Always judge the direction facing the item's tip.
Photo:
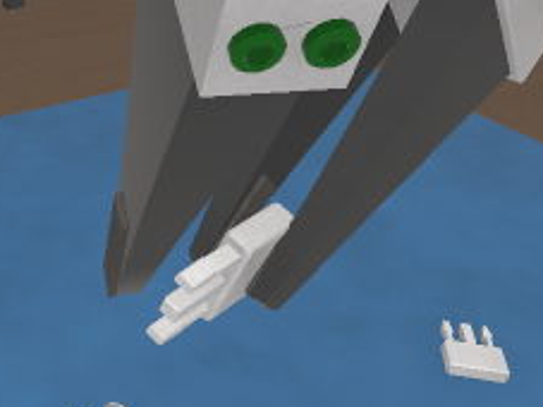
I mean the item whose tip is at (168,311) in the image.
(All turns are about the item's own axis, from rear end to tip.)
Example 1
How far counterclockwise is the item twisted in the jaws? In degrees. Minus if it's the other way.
-17.9

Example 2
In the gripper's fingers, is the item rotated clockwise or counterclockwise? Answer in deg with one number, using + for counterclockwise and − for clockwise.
-17.9

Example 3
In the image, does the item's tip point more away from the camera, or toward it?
Toward
